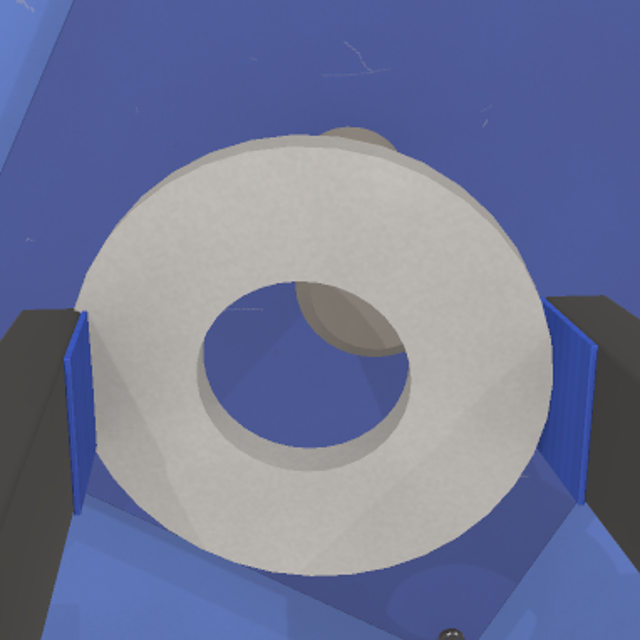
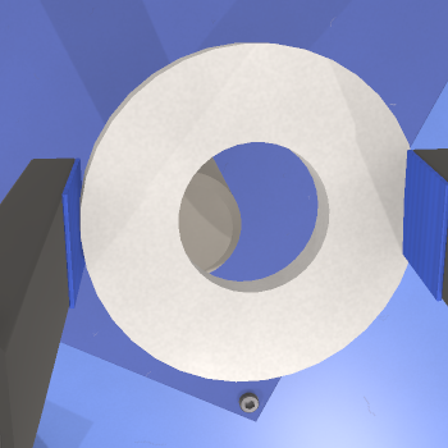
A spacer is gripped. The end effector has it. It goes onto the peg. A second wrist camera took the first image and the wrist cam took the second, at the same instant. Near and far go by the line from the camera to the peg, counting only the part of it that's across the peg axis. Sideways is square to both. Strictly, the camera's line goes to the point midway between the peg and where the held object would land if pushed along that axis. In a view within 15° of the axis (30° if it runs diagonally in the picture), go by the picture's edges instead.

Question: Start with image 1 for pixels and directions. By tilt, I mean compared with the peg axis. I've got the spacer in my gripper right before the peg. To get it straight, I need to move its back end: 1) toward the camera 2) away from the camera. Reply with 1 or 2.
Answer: 1

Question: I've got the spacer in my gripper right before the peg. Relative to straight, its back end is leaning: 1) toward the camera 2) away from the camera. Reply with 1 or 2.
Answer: 2
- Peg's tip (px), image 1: (377, 287)
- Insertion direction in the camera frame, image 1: [0.08, -0.32, 0.94]
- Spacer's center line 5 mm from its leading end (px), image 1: (302, 377)
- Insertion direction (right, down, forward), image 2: [-0.05, -0.22, 0.97]
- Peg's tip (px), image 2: (186, 229)
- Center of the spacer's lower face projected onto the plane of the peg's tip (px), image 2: (237, 194)
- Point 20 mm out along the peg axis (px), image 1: (393, 342)
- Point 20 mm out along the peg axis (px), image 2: (197, 270)

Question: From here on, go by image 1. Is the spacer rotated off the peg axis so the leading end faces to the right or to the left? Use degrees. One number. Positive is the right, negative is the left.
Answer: 5
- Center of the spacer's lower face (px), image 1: (304, 359)
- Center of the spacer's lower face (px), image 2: (246, 210)
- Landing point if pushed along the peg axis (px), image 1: (302, 332)
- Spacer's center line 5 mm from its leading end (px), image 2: (253, 217)

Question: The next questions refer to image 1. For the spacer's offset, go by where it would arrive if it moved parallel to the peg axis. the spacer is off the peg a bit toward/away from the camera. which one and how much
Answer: away, 5 mm

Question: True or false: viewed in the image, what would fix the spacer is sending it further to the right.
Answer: True

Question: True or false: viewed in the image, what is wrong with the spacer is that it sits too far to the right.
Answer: False
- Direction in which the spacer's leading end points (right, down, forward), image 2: [-0.13, -0.16, 0.98]
